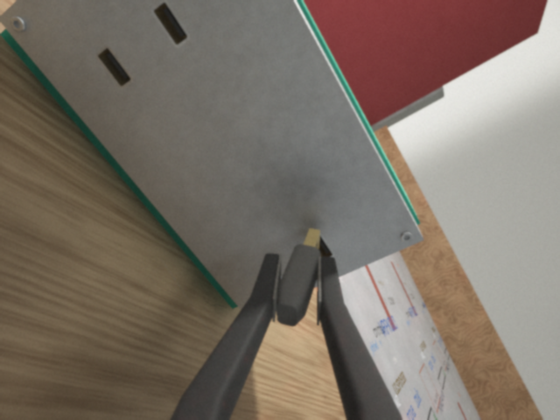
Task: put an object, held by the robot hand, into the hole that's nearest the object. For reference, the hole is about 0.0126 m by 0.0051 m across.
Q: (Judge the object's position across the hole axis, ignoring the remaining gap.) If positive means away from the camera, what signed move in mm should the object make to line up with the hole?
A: +6.2 mm

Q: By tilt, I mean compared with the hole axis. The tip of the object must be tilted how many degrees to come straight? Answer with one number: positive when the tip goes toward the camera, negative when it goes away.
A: -8°

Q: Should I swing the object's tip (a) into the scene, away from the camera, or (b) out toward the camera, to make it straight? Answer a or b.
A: a

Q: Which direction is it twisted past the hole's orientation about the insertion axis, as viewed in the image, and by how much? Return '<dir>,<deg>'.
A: clockwise,33

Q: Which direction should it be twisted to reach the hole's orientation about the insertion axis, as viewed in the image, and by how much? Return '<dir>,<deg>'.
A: counterclockwise,33

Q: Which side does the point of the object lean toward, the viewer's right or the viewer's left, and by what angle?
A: The viewer's right, 13°

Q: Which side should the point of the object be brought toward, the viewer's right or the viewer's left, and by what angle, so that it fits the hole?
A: The viewer's left, 13°

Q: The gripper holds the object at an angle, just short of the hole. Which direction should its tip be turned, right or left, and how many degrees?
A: Left, 13 degrees

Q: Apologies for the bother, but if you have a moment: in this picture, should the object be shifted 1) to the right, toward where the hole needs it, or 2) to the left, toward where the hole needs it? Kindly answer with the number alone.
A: 1
